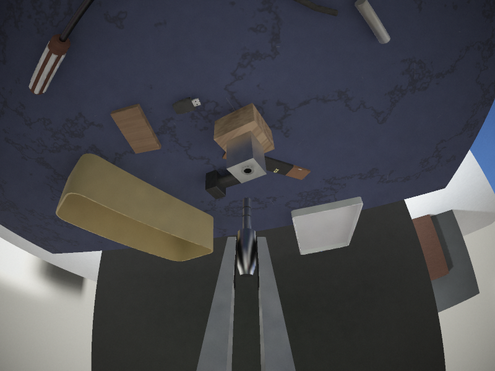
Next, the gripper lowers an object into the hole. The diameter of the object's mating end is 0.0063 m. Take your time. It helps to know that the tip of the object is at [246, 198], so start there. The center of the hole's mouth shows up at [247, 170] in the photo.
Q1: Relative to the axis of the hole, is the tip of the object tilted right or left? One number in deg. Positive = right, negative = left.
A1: 3
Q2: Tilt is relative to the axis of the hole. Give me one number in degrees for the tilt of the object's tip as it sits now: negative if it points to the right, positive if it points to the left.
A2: -3°
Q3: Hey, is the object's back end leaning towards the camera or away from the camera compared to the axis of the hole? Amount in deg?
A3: towards, 4°
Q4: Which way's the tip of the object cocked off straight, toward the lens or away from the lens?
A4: Away
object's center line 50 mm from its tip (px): [246, 257]
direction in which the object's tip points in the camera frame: [0.00, -0.78, 0.63]
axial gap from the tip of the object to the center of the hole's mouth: 27.1 mm
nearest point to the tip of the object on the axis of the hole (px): [249, 197]
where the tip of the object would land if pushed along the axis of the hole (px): [245, 171]
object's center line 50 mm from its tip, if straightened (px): [250, 259]
